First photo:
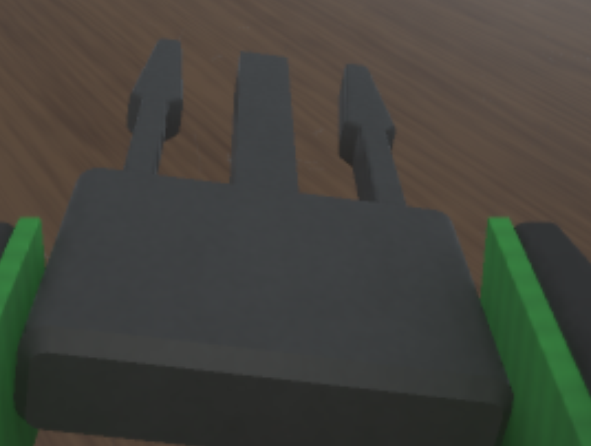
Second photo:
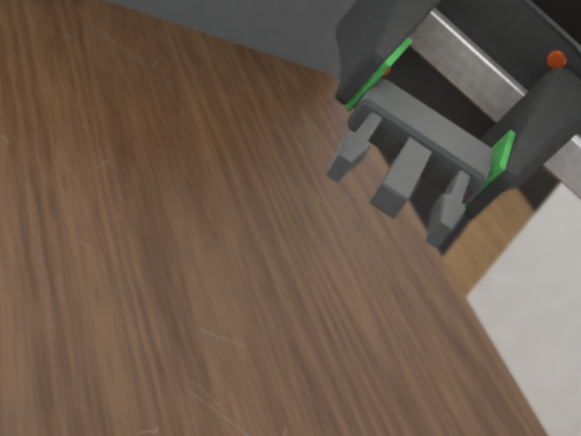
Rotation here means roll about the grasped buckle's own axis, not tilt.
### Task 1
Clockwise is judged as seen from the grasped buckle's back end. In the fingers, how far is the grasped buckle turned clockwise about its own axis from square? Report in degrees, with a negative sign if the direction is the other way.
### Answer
9
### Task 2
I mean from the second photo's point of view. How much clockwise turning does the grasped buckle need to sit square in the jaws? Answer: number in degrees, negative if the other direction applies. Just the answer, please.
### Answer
9
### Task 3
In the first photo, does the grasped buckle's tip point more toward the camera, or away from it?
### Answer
away
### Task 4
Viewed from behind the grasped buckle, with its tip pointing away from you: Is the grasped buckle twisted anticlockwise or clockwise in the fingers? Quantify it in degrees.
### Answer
clockwise, 9 deg
